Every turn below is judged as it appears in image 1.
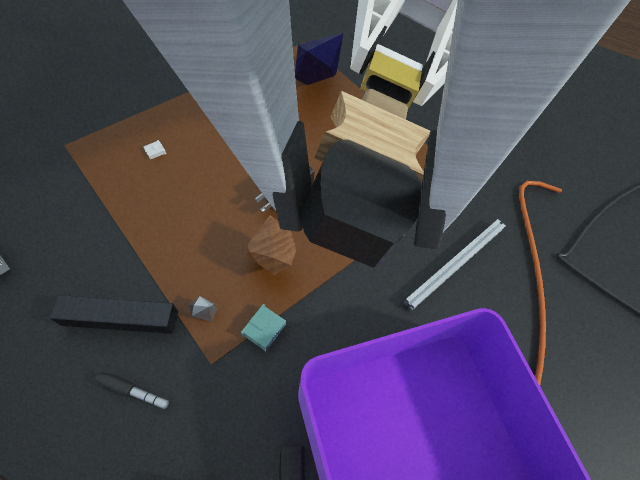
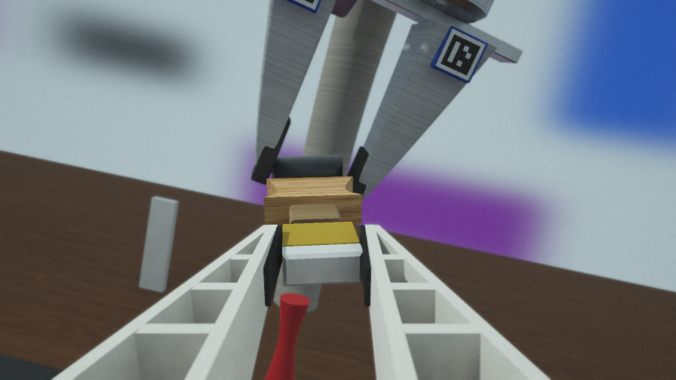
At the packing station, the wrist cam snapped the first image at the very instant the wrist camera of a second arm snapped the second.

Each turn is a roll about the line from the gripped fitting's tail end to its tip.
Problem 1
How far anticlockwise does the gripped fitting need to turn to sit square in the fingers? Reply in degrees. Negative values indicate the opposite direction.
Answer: 23
